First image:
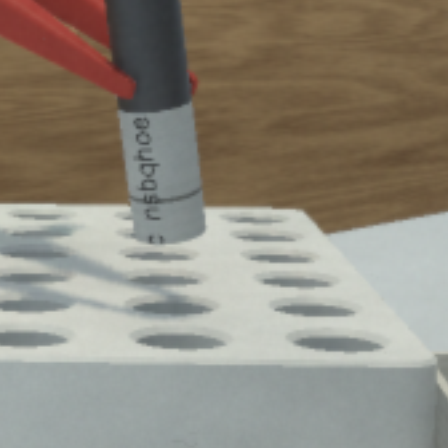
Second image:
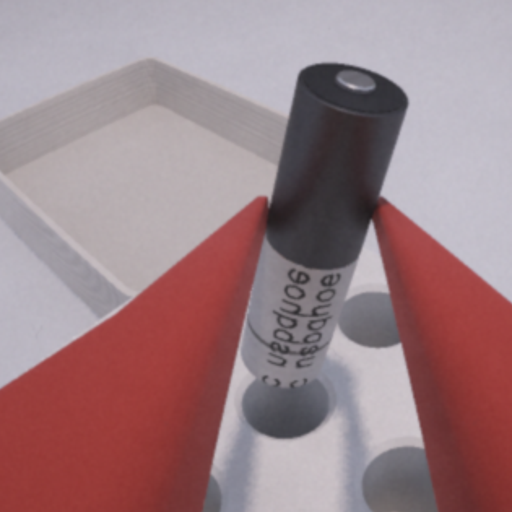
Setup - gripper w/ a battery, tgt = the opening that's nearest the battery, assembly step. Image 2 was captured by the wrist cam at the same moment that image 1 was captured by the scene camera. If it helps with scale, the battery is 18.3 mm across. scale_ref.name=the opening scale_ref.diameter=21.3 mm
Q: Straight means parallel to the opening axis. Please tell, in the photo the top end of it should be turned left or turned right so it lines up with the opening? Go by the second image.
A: left
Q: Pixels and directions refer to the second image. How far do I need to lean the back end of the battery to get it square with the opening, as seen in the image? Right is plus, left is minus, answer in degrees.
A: -12°
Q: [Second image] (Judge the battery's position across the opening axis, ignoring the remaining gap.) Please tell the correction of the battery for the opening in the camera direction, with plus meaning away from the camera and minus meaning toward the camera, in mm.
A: +1.4 mm
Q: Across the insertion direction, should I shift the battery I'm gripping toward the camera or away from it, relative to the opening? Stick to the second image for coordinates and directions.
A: I should shift it away from the camera.
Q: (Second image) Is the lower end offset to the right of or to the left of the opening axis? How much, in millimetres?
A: 0.1 mm left
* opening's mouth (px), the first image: (172, 304)
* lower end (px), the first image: (170, 233)
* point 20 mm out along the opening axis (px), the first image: (174, 226)
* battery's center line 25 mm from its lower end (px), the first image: (159, 138)
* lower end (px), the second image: (281, 355)
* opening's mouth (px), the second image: (285, 398)
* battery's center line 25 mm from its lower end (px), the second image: (304, 272)
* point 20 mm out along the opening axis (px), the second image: (281, 344)
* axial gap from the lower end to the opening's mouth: 17.9 mm
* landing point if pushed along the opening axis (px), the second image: (285, 403)
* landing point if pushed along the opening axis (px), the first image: (168, 303)
